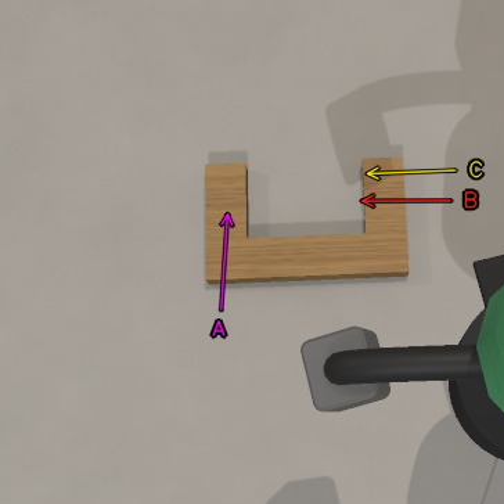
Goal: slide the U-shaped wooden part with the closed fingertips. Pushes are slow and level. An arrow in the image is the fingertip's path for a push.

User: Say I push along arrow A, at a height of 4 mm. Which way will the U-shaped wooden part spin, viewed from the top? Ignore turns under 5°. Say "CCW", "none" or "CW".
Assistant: CW

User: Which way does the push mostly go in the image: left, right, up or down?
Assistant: up

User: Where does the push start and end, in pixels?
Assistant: From (221, 310) to (227, 214)
